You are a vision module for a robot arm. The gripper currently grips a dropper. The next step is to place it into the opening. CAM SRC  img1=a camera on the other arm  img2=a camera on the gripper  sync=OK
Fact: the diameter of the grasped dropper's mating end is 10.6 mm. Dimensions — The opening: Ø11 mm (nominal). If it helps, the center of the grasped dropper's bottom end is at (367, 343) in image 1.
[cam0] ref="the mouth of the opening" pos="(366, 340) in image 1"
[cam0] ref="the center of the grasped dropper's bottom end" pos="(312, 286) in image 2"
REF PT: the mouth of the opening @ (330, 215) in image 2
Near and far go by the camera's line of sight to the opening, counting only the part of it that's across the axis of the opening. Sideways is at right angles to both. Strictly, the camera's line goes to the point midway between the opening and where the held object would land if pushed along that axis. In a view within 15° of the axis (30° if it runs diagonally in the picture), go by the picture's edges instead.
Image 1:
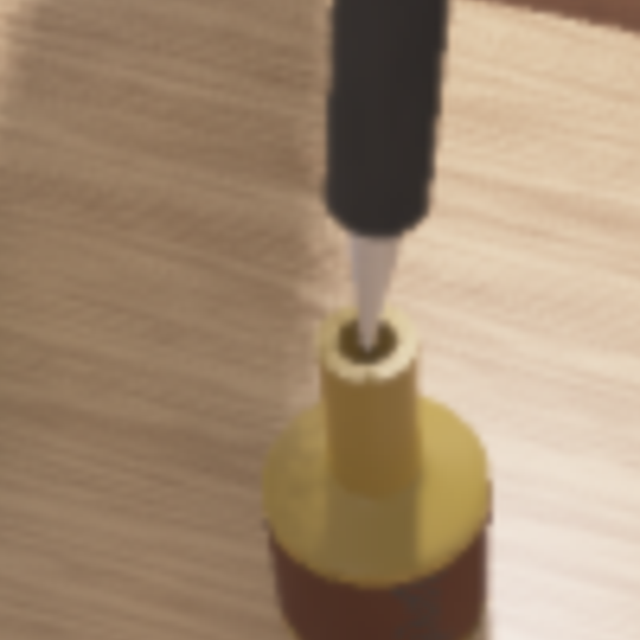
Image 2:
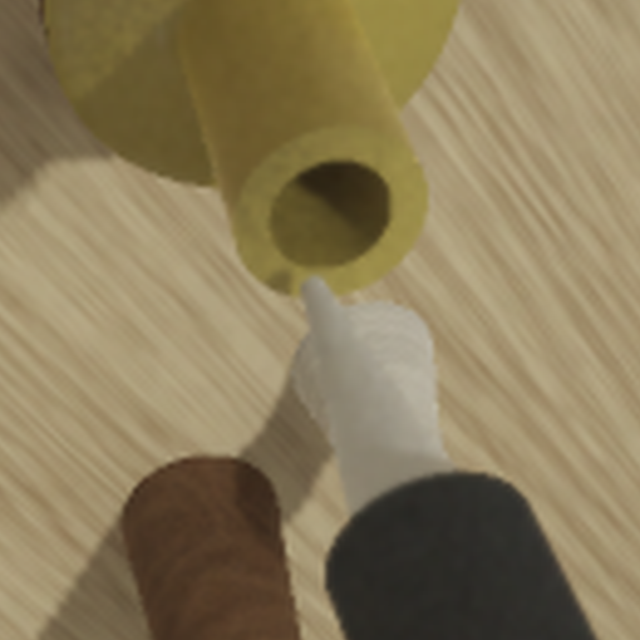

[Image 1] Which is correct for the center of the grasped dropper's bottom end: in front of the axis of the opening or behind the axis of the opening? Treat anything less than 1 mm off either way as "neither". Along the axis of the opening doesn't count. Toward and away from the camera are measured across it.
in front
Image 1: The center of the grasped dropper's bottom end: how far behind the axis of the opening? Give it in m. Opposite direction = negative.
-0.0046
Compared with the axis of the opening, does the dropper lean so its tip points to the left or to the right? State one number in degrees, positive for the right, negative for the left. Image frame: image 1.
-5
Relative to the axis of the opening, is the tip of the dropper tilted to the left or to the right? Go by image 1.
left
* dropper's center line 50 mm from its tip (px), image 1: (382, 129)
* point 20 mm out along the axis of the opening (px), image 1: (361, 264)
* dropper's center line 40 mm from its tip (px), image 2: (448, 598)
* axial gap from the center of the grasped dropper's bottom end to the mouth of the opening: 0.0049 m
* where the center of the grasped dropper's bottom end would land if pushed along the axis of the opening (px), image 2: (302, 256)
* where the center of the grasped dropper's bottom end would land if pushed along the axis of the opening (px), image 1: (368, 361)
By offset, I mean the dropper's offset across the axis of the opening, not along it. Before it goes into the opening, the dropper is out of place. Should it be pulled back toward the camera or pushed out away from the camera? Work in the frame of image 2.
Pulled back
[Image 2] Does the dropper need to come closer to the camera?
Yes.
